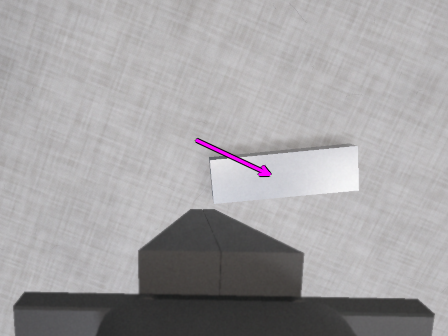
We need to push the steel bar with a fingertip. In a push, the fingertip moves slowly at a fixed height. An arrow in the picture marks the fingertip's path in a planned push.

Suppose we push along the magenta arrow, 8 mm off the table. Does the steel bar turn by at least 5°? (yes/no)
yes
